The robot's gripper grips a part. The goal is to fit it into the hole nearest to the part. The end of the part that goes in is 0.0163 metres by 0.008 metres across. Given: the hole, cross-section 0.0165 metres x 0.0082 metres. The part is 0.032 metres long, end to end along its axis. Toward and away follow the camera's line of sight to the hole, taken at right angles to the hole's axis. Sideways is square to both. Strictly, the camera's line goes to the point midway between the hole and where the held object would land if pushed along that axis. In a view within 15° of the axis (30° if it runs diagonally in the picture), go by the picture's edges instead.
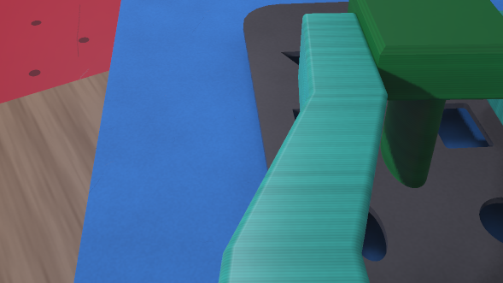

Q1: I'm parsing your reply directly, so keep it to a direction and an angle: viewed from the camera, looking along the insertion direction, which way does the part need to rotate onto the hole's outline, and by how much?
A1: counterclockwise 3°
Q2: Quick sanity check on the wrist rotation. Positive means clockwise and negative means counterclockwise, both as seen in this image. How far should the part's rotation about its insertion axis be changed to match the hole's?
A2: -3°
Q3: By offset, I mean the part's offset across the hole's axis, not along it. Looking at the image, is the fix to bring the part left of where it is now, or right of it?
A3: The fix is to bring it left.
